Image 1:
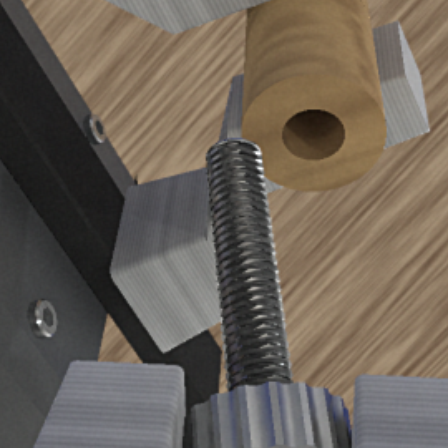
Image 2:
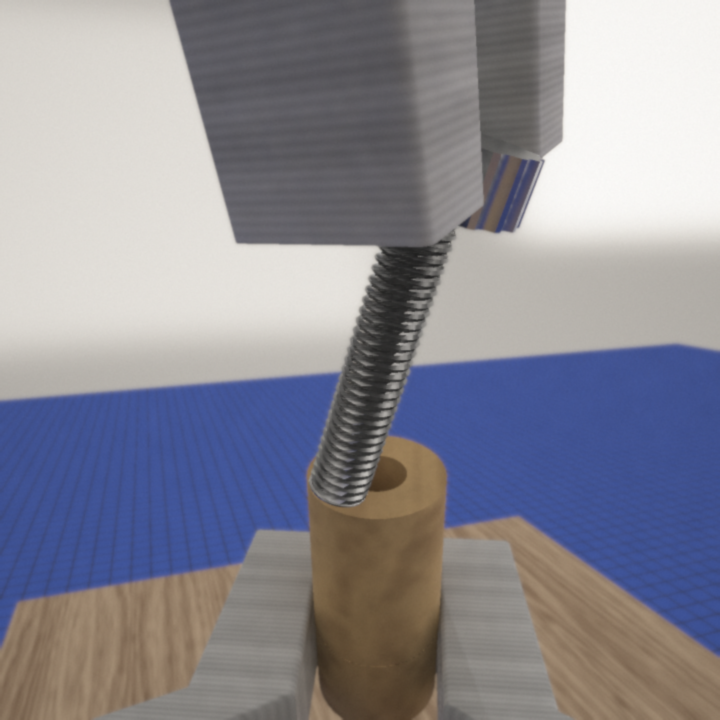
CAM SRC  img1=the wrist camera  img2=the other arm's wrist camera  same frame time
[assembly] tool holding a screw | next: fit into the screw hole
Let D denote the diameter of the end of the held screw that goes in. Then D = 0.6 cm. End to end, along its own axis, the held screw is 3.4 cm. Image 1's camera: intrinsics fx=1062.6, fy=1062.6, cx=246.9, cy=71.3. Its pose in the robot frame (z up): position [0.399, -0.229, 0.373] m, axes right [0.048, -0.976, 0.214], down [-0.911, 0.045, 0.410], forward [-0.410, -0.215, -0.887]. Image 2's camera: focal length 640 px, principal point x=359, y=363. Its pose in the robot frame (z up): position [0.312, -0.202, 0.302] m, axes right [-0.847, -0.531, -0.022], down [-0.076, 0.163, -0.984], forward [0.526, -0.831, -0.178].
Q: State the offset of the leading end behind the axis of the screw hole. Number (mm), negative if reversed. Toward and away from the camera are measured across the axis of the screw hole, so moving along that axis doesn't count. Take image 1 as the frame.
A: -0.1
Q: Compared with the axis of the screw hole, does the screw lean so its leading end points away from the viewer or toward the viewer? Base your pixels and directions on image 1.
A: Toward
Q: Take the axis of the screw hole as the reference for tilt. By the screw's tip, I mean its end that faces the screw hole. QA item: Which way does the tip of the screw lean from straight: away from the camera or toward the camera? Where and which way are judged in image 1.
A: The tip leans 14.6° toward the camera.
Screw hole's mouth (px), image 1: x=313, y=135
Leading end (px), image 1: x=233, y=154
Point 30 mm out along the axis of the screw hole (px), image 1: x=324, y=350
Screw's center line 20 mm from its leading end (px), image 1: x=253, y=326
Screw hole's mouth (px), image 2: x=376, y=472
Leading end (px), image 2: x=337, y=488
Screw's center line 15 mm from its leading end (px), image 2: x=380, y=355
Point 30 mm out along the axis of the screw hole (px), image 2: x=376, y=198
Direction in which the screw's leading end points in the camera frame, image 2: [-0.26, 0.86, 0.43]
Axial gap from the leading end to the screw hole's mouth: 3.5 mm
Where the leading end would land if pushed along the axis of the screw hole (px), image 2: x=338, y=517
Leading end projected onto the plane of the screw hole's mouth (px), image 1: x=234, y=134
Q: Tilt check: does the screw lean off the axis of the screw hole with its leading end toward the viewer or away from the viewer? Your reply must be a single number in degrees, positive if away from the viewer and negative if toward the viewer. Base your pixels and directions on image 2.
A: 0.8
